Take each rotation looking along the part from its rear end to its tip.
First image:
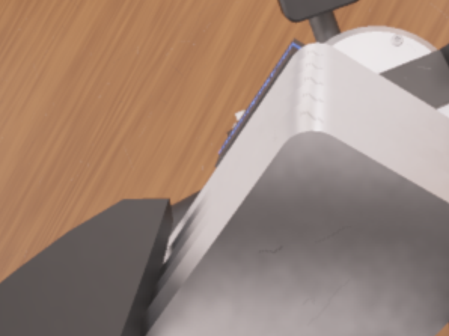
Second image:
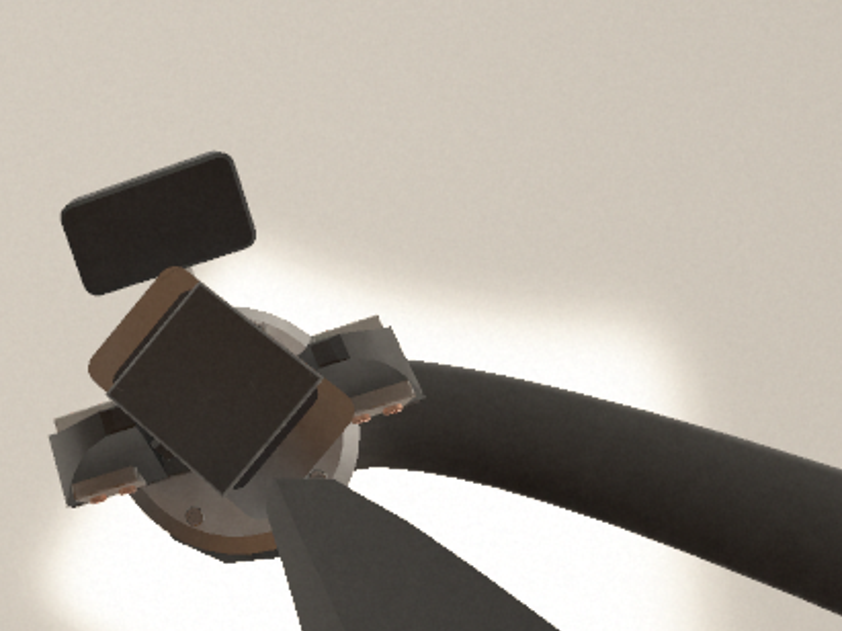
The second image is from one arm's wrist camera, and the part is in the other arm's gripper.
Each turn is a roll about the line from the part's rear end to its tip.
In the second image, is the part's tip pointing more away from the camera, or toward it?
toward
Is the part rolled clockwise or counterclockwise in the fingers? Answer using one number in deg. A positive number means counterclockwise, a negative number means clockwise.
-32
